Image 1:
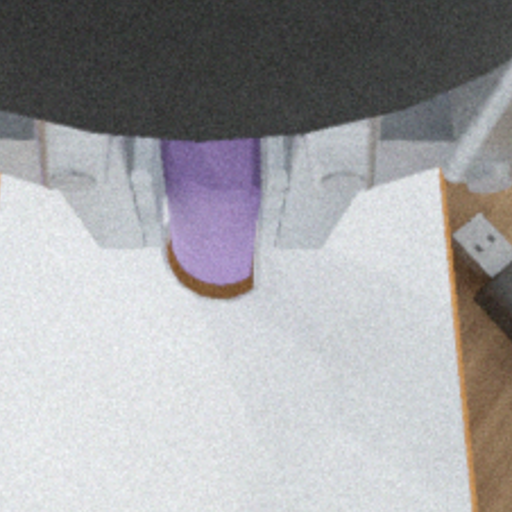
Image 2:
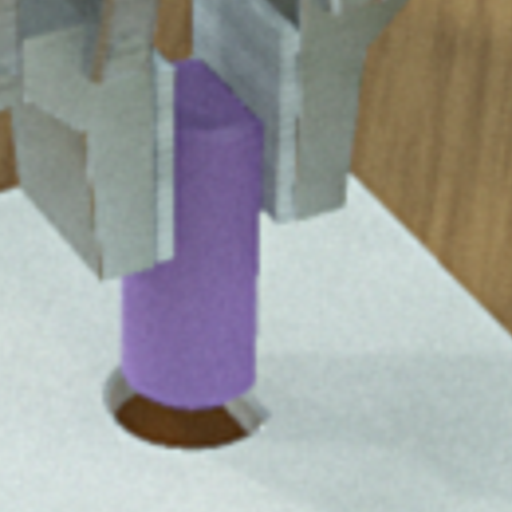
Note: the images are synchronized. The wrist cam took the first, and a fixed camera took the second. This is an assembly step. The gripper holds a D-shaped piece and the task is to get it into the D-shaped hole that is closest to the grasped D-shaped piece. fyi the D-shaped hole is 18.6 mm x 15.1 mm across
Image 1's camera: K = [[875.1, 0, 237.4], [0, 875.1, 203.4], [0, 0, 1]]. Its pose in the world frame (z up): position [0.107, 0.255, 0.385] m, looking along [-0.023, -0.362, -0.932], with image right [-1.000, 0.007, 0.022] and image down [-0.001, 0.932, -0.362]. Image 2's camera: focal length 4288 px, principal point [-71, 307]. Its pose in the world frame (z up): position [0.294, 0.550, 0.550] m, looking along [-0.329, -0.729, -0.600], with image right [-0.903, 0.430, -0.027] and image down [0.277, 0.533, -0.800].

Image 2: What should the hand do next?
It's lined up and straight, so guide it straight in.
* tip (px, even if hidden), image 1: [220, 238]
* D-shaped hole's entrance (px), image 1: [220, 245]
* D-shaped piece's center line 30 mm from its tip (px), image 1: [223, 165]
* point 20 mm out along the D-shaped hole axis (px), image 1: [220, 202]
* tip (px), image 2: [191, 371]
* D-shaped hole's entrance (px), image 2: [190, 395]
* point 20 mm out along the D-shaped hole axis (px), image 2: [191, 255]
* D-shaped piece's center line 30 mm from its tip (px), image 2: [195, 156]
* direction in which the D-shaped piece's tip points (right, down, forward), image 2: [0.02, 0.80, 0.60]
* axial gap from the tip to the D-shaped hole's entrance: 4 mm
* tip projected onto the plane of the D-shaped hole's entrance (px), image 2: [191, 395]
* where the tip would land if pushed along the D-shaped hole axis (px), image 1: [220, 245]

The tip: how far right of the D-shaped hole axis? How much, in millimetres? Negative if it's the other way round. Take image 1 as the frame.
0
